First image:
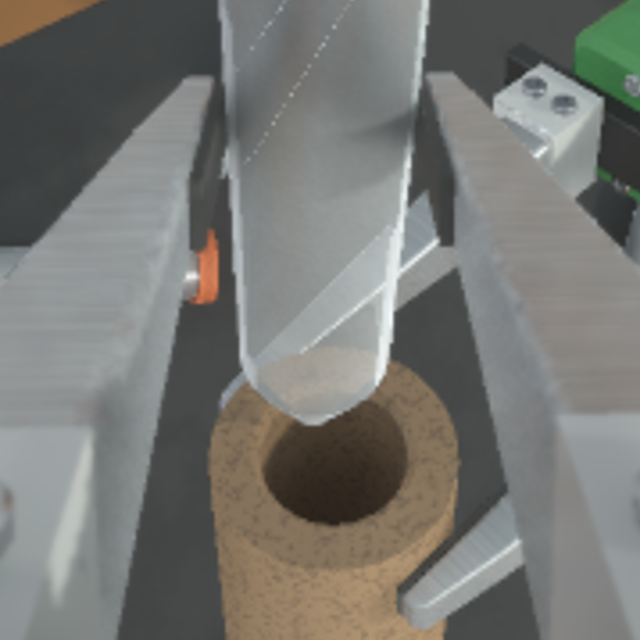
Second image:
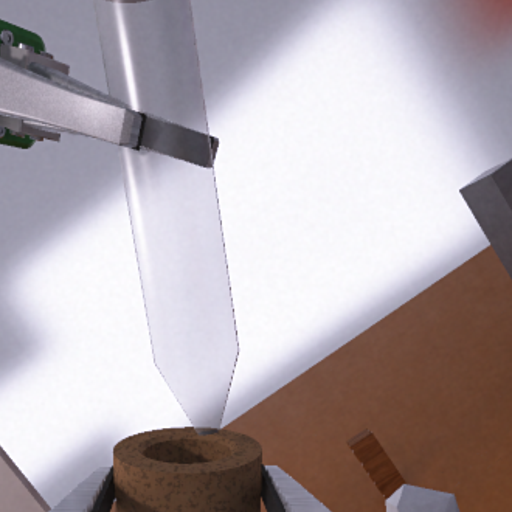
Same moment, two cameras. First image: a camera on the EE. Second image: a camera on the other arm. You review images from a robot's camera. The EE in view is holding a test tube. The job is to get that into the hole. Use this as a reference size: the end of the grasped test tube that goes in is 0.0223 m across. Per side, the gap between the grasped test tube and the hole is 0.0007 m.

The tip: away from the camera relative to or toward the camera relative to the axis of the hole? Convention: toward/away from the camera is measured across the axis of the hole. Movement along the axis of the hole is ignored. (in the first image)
Away
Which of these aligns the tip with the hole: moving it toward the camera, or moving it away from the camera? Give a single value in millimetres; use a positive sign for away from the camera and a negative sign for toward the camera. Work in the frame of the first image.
-4.6
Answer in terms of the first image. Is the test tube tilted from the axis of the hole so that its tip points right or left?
Left
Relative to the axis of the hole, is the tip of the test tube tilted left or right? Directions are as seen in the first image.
Left
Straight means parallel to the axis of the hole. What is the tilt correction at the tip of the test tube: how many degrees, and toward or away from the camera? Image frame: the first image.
10° toward the camera
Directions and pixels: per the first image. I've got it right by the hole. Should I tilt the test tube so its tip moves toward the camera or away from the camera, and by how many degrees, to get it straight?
Tip toward the camera, 10°
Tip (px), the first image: x=312, y=408
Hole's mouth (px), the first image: x=334, y=449
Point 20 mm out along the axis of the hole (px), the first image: x=333, y=367
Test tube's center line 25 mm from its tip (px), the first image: x=315, y=327
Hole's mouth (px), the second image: x=187, y=446
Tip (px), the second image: x=208, y=432
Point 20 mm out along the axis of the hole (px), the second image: x=186, y=372
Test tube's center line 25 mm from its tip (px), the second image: x=193, y=337
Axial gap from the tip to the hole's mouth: 4.1 mm
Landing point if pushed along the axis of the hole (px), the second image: x=208, y=447
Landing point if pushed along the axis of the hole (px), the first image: x=313, y=424
